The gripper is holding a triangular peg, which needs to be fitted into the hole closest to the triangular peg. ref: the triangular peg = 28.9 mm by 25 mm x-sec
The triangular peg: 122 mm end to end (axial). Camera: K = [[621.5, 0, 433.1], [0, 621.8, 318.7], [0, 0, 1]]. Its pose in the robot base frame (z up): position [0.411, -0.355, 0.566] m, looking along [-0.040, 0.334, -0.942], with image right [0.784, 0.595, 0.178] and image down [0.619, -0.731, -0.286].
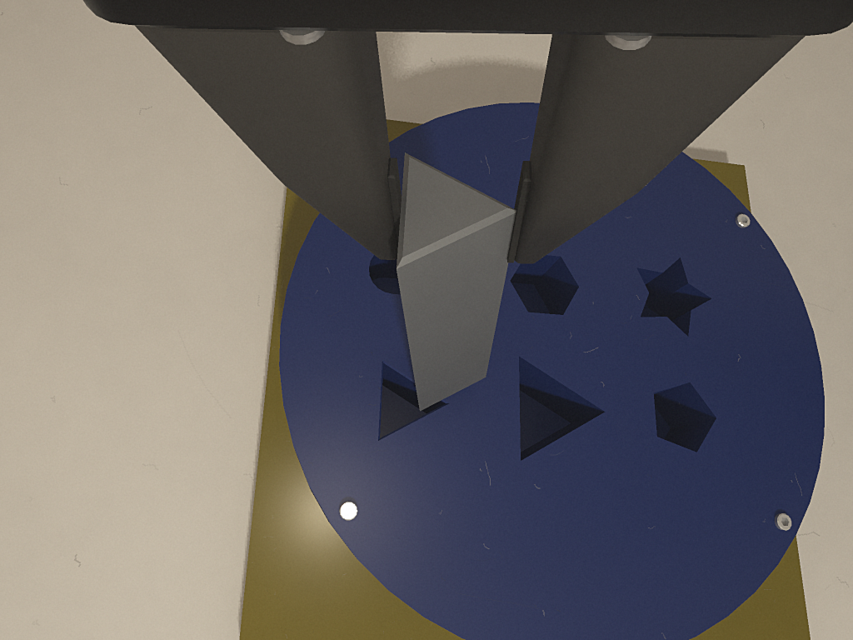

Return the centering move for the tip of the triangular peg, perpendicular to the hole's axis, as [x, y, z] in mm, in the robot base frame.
[-6.3, -16.5, 0.0]
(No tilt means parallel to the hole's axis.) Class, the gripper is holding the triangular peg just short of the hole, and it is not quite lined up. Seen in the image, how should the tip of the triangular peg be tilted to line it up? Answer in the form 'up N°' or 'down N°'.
up 5°
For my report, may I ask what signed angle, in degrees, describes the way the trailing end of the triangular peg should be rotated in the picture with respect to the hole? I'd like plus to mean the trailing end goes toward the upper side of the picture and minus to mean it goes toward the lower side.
-5°
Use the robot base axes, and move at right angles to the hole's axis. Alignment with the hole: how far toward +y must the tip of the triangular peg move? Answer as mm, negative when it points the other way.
-16.5
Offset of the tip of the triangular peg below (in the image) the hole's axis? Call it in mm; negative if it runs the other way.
-9.4
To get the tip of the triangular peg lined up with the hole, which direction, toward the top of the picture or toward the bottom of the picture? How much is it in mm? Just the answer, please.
down, 9.4 mm
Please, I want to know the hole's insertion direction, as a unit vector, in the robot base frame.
[0.00, 0.00, -1.00]
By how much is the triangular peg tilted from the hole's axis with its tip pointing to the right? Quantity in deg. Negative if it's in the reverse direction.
11
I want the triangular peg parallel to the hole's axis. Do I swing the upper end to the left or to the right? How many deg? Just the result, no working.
right, 11 degrees
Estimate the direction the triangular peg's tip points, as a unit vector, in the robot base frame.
[0.21, 0.04, -0.98]
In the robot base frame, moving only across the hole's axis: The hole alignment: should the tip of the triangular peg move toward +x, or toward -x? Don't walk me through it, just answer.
-x
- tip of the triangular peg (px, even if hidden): (443, 376)
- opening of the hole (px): (403, 400)
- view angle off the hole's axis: 12 degrees
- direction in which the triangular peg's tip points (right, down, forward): [0.02, 0.38, 0.92]
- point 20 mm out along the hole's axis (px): (410, 391)
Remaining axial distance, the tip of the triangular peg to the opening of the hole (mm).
Can't tell exactly when looking along the axis: probably 1 to 26 mm. A side view would settle it.
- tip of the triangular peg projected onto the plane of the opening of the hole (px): (441, 378)
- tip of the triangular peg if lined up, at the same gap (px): (404, 399)
